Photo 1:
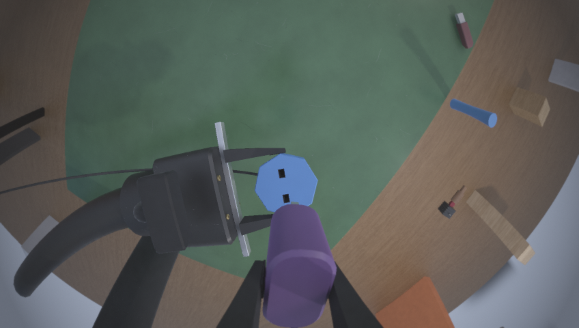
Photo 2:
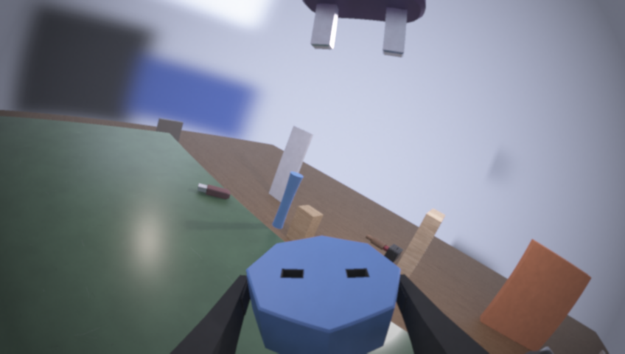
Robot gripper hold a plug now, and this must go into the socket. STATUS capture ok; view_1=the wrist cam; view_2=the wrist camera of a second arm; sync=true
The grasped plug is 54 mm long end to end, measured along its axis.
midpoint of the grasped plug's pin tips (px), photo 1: [291, 224]
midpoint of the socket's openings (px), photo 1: [283, 186]
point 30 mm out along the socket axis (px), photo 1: [282, 194]
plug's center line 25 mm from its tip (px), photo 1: [293, 250]
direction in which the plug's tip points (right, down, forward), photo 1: [-0.03, -0.22, 0.97]
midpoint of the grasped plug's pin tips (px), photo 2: [356, 50]
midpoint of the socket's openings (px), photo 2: [325, 273]
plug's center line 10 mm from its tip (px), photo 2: [360, 21]
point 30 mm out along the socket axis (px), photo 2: [328, 188]
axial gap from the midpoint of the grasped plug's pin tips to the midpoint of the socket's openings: 71.4 mm
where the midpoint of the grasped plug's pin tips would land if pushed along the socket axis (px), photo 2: [347, 265]
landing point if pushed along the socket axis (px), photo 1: [291, 194]
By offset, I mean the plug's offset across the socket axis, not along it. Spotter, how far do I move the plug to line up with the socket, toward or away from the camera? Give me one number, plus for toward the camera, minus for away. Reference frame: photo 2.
+6.1 mm
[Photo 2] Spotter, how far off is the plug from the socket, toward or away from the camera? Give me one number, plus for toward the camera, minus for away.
-6.1 mm
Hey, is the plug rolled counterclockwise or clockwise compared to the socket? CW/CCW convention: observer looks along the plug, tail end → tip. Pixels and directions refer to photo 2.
clockwise
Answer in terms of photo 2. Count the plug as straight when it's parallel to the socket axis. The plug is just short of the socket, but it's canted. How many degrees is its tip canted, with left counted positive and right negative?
+7°
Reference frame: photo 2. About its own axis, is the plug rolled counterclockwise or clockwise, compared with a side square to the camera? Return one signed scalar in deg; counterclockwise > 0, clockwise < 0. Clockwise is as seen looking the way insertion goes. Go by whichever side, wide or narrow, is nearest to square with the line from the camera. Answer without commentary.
-9
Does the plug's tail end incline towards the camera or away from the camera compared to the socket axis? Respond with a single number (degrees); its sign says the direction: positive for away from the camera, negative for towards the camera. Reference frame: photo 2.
2
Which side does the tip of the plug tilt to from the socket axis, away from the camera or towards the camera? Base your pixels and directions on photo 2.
towards
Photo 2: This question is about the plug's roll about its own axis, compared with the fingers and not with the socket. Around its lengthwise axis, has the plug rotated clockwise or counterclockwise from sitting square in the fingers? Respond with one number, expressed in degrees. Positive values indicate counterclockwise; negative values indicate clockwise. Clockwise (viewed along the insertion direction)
-6
